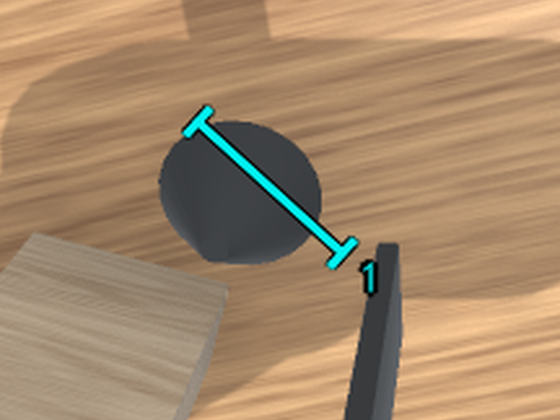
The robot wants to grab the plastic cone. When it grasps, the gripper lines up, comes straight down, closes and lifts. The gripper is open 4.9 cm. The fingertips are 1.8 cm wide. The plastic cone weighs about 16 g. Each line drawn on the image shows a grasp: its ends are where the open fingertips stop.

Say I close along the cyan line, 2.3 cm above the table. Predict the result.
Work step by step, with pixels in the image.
Open fingertips: [197, 121] and [342, 253]
Way in: clear.
Between the pads: nothing. They close 0.3 cm to the side of it.
Answer: The fingers miss it, and close on air.
